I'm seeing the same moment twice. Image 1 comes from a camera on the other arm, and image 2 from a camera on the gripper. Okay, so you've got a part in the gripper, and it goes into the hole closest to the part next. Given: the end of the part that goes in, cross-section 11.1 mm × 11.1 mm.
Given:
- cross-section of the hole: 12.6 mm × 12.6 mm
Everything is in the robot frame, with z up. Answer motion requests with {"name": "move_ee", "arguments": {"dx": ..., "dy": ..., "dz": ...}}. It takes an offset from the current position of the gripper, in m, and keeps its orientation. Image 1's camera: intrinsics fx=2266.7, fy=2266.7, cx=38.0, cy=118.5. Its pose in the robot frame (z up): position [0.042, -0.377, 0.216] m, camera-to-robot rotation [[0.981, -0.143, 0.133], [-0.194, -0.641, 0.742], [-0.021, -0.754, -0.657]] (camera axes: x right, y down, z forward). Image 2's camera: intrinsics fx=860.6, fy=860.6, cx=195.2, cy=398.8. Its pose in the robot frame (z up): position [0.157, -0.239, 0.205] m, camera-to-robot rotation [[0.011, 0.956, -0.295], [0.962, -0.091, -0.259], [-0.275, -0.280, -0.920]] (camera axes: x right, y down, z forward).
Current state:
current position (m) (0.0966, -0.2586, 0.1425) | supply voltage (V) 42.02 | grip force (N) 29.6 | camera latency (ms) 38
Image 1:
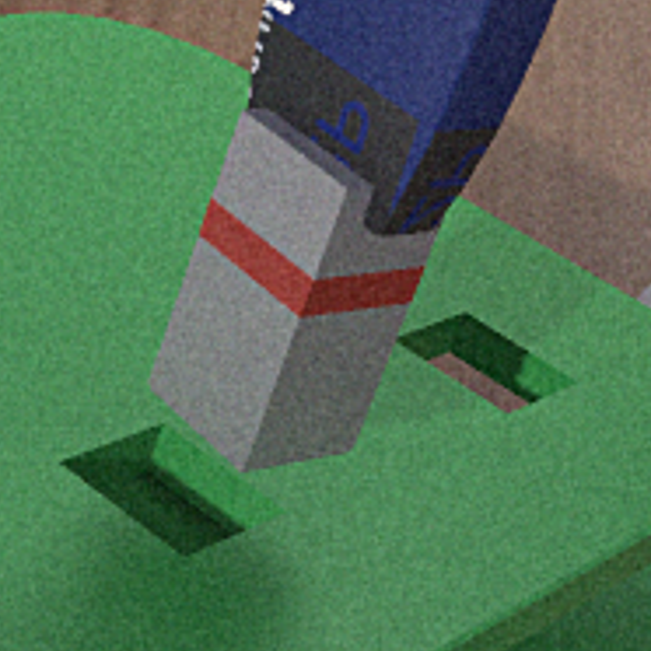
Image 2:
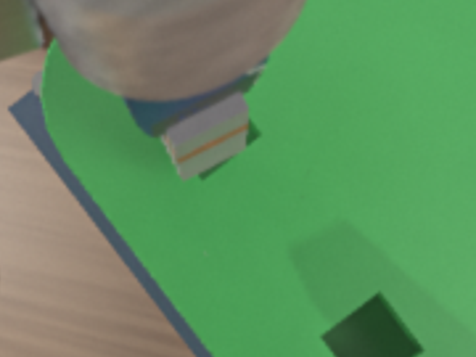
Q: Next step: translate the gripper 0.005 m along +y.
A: {"name": "move_ee", "arguments": {"dx": 0.0000, "dy": 0.0050, "dz": 0.0000}}
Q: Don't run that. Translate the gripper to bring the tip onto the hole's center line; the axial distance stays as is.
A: {"name": "move_ee", "arguments": {"dx": -0.0029, "dy": 0.0019, "dz": 0.0006}}
